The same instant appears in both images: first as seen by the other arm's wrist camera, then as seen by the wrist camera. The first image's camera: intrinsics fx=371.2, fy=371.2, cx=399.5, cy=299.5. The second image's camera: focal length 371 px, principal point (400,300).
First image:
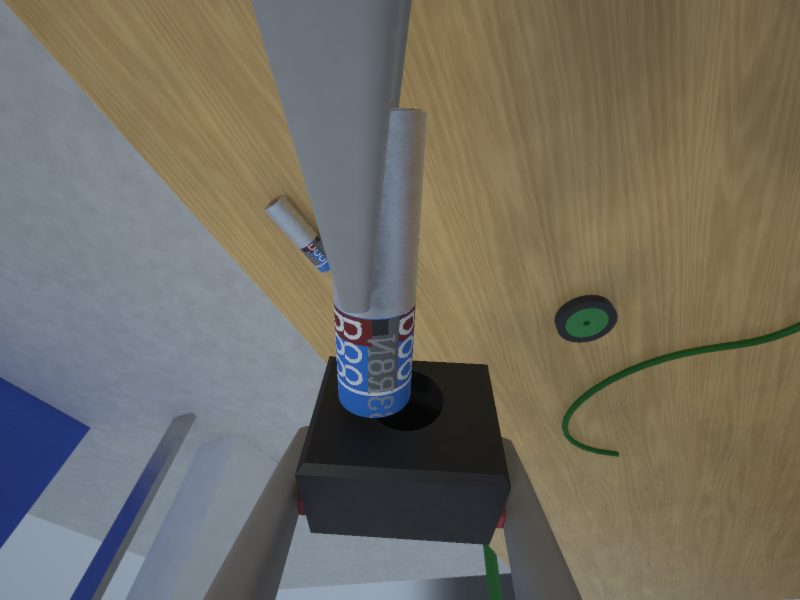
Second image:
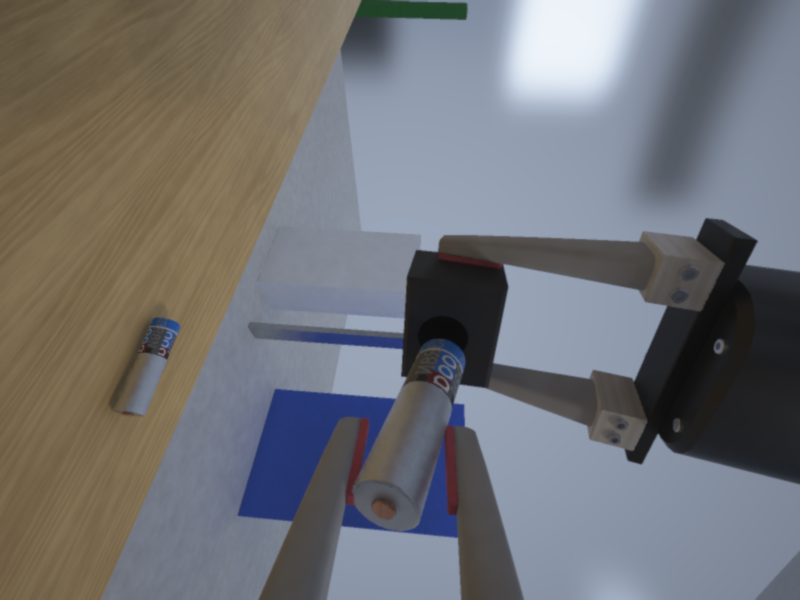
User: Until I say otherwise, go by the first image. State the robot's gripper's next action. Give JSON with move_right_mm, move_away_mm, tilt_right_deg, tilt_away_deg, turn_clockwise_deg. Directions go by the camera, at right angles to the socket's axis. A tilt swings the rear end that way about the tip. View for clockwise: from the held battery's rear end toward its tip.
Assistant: {"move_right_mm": 8.0, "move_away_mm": 0.2, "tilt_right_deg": -1, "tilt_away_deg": -9, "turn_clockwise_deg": 0}
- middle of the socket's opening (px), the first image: (405,398)
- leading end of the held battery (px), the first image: (374,392)
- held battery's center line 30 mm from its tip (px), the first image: (375,286)
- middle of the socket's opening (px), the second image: (442,337)
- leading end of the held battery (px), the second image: (442,358)
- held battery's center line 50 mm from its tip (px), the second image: (403,458)
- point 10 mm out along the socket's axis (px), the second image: (441,352)
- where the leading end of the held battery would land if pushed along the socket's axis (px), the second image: (442,354)
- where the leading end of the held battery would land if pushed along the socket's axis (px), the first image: (374,398)
